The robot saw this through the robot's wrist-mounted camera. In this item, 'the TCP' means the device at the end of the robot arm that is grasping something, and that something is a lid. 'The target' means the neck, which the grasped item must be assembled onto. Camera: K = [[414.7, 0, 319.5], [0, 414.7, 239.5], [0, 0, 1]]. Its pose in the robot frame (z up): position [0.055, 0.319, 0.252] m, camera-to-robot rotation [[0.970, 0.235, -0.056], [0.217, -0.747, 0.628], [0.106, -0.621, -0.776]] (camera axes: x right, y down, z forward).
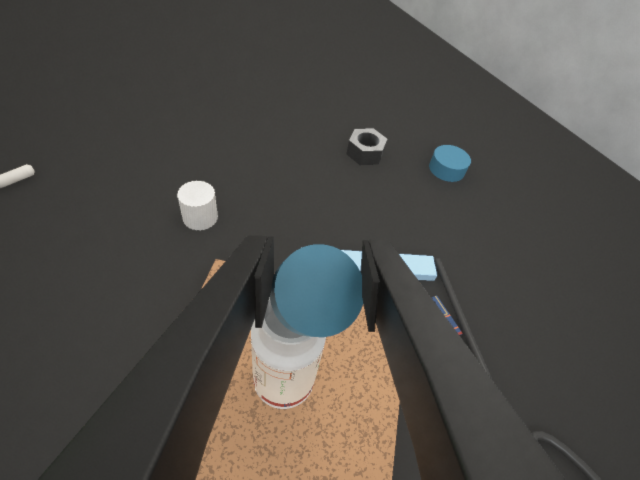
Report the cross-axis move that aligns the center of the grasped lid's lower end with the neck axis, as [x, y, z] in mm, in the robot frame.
[-7.3, -2.1, 0.0]
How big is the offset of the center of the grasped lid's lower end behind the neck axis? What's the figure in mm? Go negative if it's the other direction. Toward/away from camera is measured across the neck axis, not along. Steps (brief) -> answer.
Bottom at (311, 293), neck at (290, 313)
Gap along the axis ≈ 17.3 mm
Pushed straight on, it lands at (308, 313)
Its miss has a component of 2.3 px away from the viewer
Scale that way ≈ 2.04 px/mm
Offset = 2.3 / 2.04 = 1.1 mm
Answer: 1.1
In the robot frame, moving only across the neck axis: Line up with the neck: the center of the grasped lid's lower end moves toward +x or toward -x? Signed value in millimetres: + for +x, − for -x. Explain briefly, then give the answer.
Move to the right ≈ -7.5 mm, along [0.99, 0.13, 0.00]
Move away from the viewer ≈ -1.1 mm, along [-0.13, 0.99, 0.00]
x: -7.5 × 0.99 + -1.1 × -0.13 = -7.3 mm
Answer: -7.3
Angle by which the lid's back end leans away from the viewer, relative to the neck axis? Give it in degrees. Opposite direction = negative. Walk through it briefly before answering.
Bottom at (311, 293)
10 mm back along its center line: (317, 291)
If it were straight, that would be at (314, 279)
The difference has a component of 9.2 px toward the viewer
At about 2.2 px/mm, that's 9.2 / 2.2 = 4.2 mm
Its back end leans asin(4.2 / 10) = 25° that way, so its bottom points away from the viewer
Answer: -25
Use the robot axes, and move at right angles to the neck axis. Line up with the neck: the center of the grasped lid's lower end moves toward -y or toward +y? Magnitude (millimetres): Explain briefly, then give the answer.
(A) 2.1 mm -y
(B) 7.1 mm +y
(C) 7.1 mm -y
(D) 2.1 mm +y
Move to the right ≈ -7.5 mm, along [0.99, 0.13, 0.00]
Move away from the viewer ≈ -1.1 mm, along [-0.13, 0.99, 0.00]
y: -7.5 × 0.13 + -1.1 × 0.99 = -2.1 mm
Answer: A
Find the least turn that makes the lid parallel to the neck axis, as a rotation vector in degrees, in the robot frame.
[-23, -14, 0]
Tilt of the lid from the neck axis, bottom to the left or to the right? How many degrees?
left, 10°
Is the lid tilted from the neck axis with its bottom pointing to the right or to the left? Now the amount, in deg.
left, 10°
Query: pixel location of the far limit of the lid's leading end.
(320, 253)
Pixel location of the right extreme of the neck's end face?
(321, 317)
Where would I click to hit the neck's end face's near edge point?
(286, 342)
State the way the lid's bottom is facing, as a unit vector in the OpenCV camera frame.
[-0.23, 0.20, 0.95]
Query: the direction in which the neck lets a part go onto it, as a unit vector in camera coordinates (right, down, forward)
[-0.11, 0.62, 0.78]
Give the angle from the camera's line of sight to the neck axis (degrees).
29°
